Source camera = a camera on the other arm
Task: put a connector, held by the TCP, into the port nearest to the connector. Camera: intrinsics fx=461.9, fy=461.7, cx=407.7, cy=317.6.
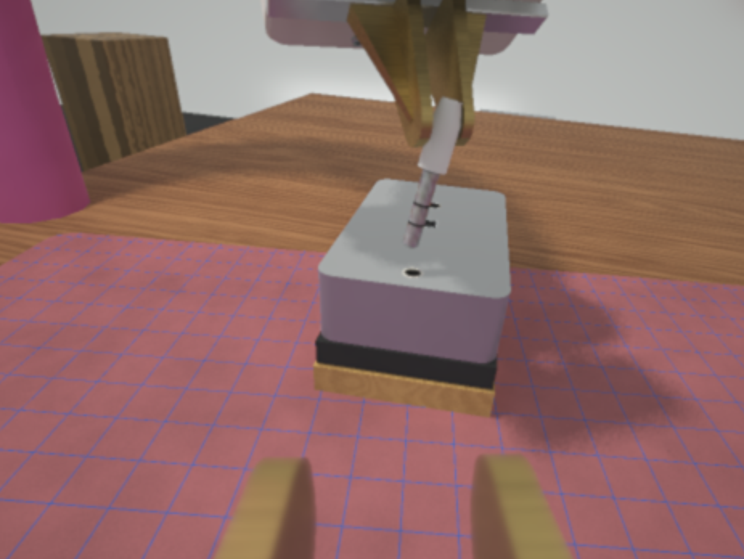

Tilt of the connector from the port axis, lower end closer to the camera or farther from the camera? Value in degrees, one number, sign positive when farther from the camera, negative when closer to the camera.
-5

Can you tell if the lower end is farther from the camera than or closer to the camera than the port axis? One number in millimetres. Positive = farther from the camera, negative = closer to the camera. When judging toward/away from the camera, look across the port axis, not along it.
-0.7

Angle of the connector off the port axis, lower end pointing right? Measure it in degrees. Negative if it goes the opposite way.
-11

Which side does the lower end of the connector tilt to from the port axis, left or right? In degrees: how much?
left, 11 deg

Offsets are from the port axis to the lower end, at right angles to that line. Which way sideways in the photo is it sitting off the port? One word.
left

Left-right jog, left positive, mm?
-2.0 mm

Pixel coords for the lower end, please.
[409, 245]

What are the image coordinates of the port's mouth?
[412, 272]

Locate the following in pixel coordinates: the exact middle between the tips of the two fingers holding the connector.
[442, 142]

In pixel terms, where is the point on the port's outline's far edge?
[412, 268]

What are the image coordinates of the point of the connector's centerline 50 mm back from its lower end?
[449, 109]

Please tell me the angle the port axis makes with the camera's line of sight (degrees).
62 deg

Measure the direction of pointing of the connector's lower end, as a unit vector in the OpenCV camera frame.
[-0.26, 0.84, 0.48]

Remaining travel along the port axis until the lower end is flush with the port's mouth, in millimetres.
12.0 mm

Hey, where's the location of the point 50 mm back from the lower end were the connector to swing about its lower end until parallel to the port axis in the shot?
[420, 105]

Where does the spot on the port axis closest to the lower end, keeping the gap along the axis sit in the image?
[414, 245]

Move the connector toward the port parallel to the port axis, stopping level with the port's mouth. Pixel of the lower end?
[407, 273]
